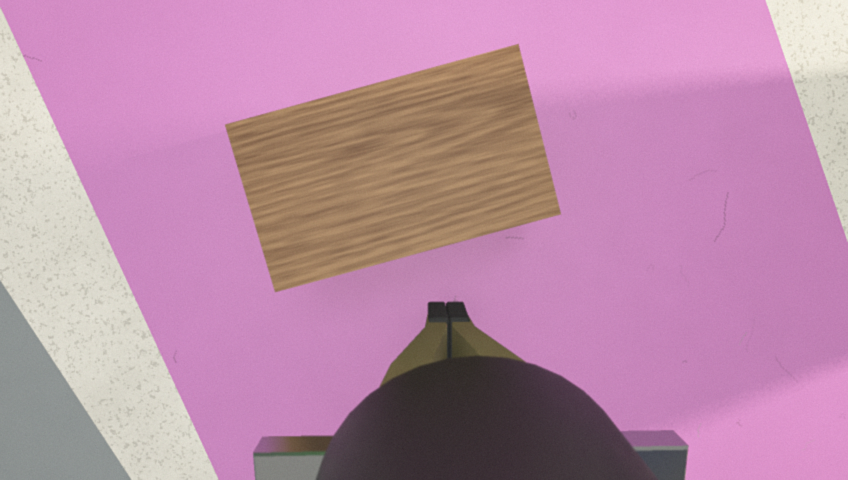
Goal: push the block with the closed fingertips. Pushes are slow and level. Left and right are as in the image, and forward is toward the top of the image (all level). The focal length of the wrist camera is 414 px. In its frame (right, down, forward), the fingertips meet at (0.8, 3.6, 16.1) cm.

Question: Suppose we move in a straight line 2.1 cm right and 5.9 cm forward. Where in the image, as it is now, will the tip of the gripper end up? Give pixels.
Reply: (500, 177)

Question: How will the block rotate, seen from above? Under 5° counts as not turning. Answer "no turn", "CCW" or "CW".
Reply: CCW

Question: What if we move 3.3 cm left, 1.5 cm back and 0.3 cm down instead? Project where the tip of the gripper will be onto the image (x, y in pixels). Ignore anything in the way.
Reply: (362, 367)

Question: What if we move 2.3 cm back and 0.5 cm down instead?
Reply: (444, 384)
